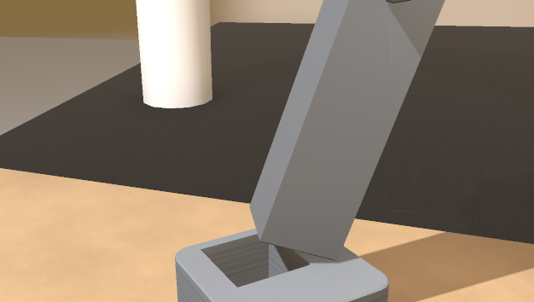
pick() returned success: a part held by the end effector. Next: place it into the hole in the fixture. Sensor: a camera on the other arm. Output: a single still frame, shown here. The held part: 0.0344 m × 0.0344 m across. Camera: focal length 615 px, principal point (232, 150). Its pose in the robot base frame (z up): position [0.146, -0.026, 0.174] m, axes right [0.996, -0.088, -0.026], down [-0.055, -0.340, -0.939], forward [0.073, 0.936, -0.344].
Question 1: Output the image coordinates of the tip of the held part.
(290, 233)

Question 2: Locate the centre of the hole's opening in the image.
(254, 256)

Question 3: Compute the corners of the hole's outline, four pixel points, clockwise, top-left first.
(200, 249), (268, 230), (311, 264), (237, 287)

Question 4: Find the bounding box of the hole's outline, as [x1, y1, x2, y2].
[200, 230, 311, 287]

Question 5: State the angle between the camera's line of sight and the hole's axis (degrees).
60°

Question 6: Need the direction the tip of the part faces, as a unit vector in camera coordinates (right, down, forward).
[-0.31, 0.91, 0.27]

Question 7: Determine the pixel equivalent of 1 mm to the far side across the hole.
1.2

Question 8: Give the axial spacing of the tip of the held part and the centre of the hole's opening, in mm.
6 mm

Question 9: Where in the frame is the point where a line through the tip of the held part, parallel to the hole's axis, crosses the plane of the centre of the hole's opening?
(290, 246)

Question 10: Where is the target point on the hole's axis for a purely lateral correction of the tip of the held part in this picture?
(254, 243)

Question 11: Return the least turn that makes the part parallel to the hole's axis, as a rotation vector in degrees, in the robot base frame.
[2, -20, 0]

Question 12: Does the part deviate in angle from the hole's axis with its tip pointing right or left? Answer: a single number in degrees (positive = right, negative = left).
-19

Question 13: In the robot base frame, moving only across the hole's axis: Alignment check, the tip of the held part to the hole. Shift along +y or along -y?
-y

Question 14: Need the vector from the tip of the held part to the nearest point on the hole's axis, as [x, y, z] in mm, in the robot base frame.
[-17.0, -7.0, 0.0]

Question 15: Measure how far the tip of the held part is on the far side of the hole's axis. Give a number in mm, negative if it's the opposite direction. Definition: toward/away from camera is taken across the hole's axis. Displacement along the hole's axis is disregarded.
9

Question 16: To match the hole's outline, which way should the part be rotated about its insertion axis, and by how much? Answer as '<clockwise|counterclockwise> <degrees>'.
counterclockwise 22

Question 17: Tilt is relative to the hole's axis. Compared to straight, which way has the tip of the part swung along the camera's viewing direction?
Toward the camera

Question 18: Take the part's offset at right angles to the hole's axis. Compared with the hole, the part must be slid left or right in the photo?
Left
